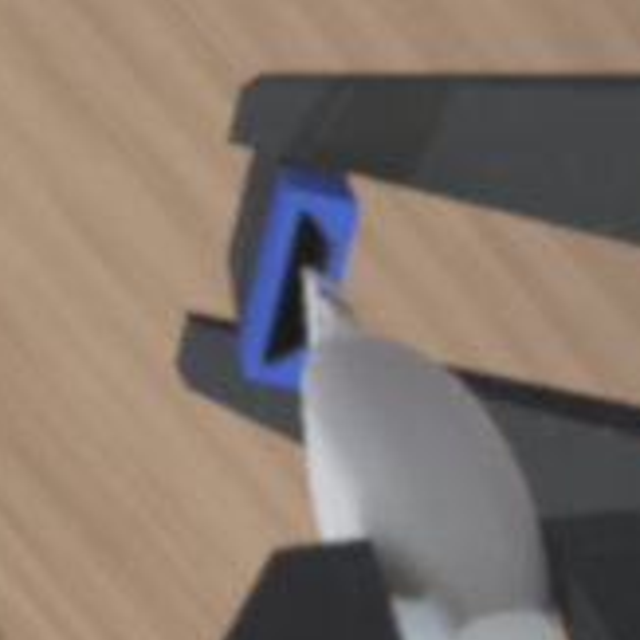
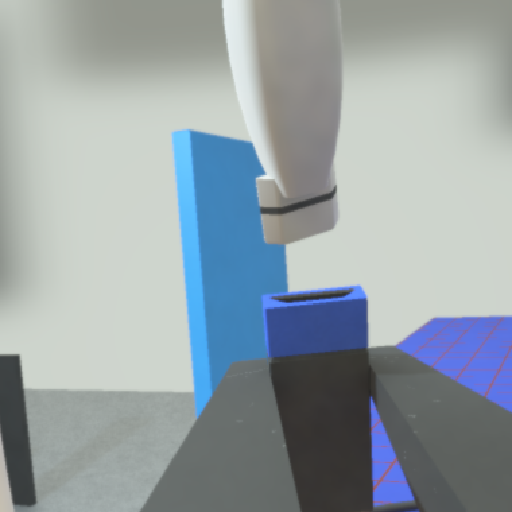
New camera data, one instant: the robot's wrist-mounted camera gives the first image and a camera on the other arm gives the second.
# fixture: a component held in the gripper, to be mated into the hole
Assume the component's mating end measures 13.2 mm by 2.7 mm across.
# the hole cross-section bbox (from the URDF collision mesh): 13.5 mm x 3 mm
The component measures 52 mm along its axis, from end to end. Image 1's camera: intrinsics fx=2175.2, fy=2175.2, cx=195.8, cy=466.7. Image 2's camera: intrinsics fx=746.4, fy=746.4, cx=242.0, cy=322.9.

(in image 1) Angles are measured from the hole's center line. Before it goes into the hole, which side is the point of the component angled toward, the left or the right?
It's angled toward the left.
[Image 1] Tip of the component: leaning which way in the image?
Left
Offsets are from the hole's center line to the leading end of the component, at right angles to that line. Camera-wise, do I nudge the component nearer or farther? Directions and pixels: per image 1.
nearer
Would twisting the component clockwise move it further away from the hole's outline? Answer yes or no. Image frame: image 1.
No
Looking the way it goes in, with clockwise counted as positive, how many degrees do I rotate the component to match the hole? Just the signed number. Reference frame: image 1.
+19
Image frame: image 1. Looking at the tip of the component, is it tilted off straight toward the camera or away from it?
Toward
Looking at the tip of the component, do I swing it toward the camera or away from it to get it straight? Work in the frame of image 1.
Away
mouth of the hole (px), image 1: [301, 291]
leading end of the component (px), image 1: [326, 340]
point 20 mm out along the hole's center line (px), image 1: [318, 359]
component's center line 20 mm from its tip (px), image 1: [382, 442]
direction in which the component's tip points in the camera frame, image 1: [-0.15, -0.42, 0.90]
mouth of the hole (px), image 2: [313, 296]
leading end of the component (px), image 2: [306, 234]
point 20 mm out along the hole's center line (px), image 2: [306, 176]
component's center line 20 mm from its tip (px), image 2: [292, 108]
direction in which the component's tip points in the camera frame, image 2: [0.15, 0.85, 0.51]
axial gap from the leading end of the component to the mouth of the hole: 11.2 mm
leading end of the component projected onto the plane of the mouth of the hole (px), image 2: [310, 300]
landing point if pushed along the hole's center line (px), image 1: [316, 303]
